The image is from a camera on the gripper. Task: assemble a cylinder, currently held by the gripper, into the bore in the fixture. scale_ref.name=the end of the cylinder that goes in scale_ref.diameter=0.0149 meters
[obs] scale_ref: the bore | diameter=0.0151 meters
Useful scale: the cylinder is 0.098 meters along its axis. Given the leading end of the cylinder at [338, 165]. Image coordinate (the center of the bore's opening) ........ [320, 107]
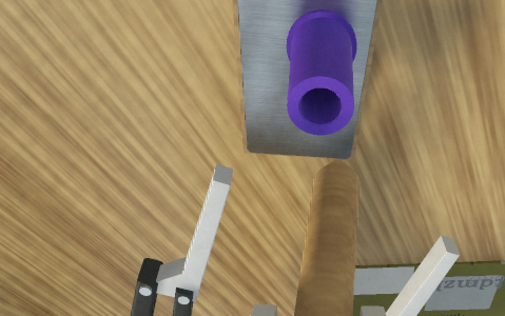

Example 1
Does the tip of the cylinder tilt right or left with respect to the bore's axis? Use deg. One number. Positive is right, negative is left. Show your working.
Tip at [338, 165]
50 mm back along its center line: [326, 282]
If it were straight, that would be at [340, 292]
The difference has a component of 13.6 px left
At about 3.68 px/mm, that's 13.6 / 3.68 = 3.7 mm
Its back end leans asin(3.7 / 50) = 4° that way, so its tip points right
Answer: 4
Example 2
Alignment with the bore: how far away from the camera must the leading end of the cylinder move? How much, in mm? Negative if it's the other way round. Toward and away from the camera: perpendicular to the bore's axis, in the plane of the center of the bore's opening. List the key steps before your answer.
Tip at [338, 165], bore at [320, 107]
Gap along the axis ≈ 29.8 mm
Pushed straight in, it lands at [337, 108]
Its miss has a component of 0.6 px away from the camera
Scale that way ≈ 2.41 px/mm
Offset = 0.6 / 2.41 = 0.2 mm
Answer: -0.2
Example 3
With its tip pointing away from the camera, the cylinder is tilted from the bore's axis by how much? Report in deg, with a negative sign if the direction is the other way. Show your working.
Tip at [338, 165]
50 mm back along its center line: [326, 282]
If it were straight, that would be at [340, 292]
The difference has a component of 9.0 px toward the camera
At about 2.03 px/mm, that's 9.0 / 2.03 = 4.4 mm
Its back end leans asin(4.4 / 50) = 5° that way, so its tip points away from the camera
Answer: 5
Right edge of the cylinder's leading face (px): [345, 166]
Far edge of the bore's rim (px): [320, 125]
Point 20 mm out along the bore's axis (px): [319, 145]
